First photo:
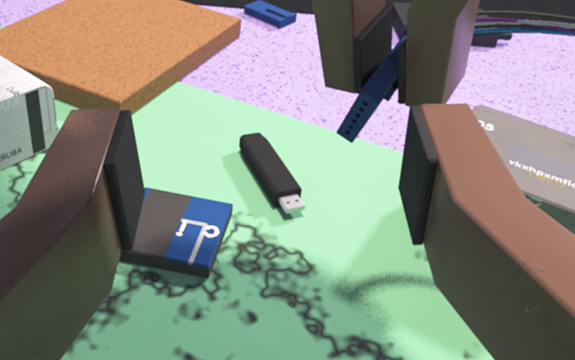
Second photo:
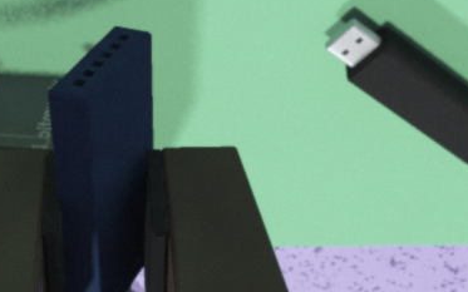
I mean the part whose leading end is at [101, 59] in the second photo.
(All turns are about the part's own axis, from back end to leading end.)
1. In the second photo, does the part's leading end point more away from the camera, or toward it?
Toward
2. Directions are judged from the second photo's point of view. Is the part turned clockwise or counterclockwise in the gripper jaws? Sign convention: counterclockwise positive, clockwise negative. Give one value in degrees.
-26
